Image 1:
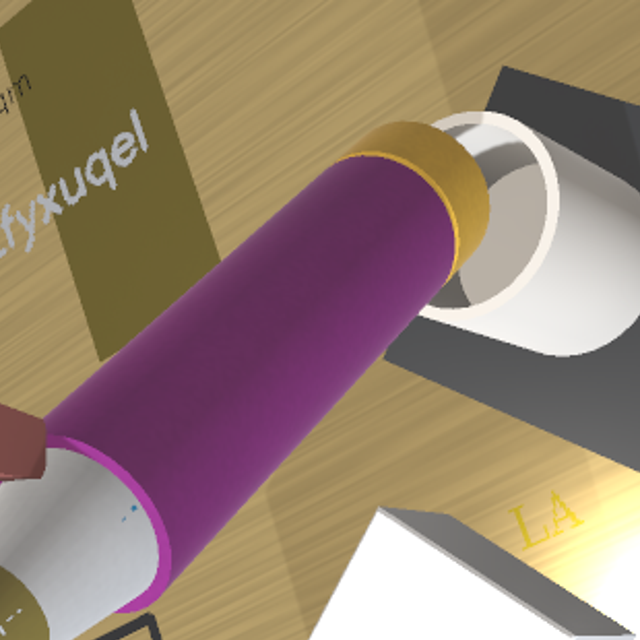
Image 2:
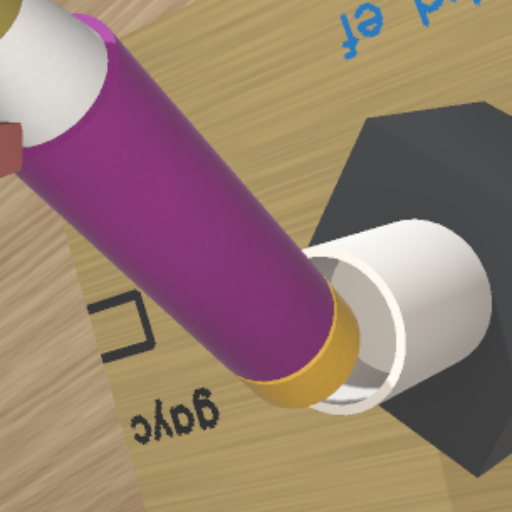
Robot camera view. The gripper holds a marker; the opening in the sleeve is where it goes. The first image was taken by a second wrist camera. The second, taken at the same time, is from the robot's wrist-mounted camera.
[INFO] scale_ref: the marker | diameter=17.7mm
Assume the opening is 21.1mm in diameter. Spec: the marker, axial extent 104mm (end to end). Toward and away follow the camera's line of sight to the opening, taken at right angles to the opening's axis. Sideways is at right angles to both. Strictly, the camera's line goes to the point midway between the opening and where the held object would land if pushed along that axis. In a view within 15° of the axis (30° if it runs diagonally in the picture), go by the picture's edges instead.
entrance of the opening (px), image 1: (460, 216)
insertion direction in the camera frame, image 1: [0.62, 0.00, 0.79]
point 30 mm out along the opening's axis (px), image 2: (214, 376)
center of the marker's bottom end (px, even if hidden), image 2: (301, 348)
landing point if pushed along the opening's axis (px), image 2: (332, 335)
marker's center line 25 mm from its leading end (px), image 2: (224, 268)
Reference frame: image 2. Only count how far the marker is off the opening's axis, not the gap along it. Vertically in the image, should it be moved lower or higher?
Higher
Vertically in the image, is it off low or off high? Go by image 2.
Low
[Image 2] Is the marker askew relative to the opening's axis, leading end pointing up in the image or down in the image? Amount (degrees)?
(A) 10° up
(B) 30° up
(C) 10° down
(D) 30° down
D
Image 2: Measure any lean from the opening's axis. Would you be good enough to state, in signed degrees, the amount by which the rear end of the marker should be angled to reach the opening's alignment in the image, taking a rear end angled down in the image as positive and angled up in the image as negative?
+30°
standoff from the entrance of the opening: 9 mm
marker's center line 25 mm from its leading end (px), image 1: (315, 295)
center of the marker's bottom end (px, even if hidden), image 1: (417, 195)
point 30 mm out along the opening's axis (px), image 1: (323, 157)
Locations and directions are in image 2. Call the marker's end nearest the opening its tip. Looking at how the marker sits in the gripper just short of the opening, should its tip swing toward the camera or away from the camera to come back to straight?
Its tip should swing 19° toward the camera.
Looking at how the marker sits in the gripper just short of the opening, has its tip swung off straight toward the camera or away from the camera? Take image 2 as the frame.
Its tip has swung 19° away from the camera.
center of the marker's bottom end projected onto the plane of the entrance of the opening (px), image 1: (455, 211)
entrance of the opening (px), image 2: (328, 330)
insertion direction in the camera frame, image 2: [0.62, 0.00, 0.79]
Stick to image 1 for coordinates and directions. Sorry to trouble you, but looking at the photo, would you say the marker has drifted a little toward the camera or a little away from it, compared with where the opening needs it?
away
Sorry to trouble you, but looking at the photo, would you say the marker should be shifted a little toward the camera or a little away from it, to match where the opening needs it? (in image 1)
toward
